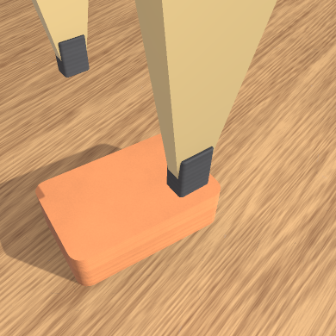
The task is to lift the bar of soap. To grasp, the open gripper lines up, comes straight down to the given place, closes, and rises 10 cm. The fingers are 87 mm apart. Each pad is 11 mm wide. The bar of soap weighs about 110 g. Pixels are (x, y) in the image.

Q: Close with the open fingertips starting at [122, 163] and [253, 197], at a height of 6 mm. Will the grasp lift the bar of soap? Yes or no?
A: No
